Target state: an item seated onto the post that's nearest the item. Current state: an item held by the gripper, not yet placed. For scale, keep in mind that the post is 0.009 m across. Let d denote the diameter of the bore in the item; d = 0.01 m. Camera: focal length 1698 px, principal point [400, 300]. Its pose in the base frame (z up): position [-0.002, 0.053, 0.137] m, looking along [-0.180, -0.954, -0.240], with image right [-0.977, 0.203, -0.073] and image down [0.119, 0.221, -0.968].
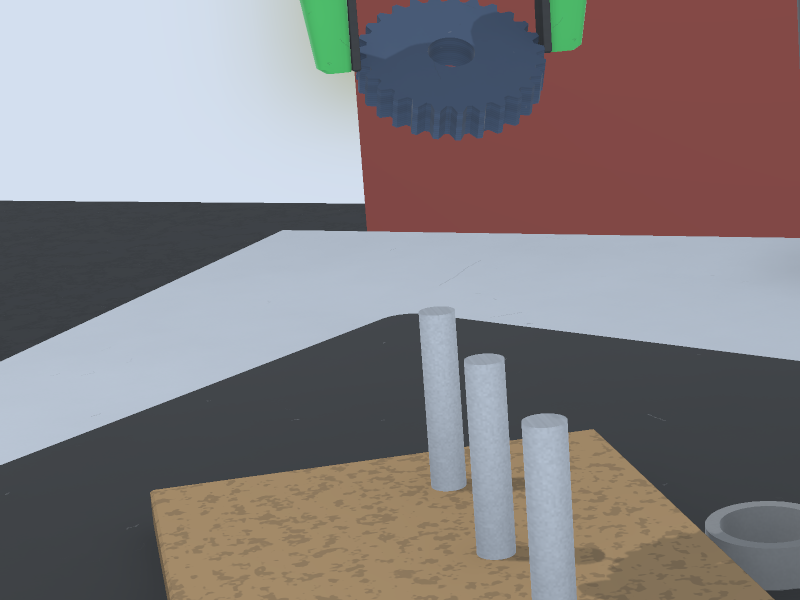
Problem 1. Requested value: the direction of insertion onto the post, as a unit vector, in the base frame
[0.00, 0.00, -1.00]

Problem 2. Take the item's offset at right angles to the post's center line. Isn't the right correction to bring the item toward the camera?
Yes

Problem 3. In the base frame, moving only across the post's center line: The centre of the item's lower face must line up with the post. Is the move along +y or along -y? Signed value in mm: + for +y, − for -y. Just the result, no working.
2.4

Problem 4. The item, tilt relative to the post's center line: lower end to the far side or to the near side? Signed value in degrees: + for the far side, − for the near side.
32

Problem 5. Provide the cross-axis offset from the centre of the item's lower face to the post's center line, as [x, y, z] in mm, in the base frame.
[-3.1, 2.4, 0.0]
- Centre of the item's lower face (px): [449, 79]
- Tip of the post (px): [484, 359]
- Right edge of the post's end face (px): [504, 357]
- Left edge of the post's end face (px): [463, 360]
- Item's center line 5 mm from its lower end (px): [450, 61]
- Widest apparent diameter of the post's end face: 40 px
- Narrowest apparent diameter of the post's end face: 11 px
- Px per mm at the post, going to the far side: 1.3
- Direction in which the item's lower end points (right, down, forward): [-0.04, 0.70, 0.71]
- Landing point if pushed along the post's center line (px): [467, 358]
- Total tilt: 32°
